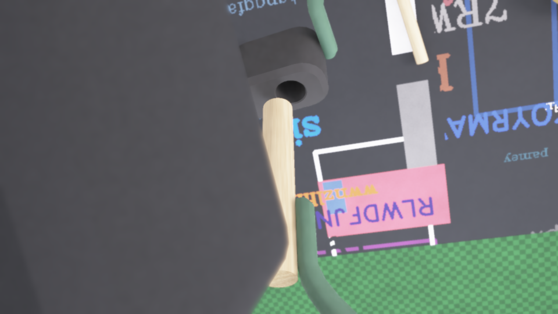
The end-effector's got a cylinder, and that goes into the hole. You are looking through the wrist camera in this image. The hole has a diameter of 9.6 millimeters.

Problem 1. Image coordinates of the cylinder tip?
(277, 108)
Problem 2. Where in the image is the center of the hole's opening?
(290, 92)
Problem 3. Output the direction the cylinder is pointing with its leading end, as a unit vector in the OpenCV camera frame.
[-0.01, -0.77, 0.64]
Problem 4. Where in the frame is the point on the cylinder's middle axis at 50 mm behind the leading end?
(278, 255)
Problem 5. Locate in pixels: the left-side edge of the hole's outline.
(275, 93)
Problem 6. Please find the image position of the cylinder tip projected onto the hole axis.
(291, 107)
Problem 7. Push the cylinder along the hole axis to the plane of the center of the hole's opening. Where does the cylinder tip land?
(277, 93)
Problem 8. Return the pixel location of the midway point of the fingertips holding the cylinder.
(278, 202)
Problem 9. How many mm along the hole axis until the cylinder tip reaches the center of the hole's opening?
6.8 mm
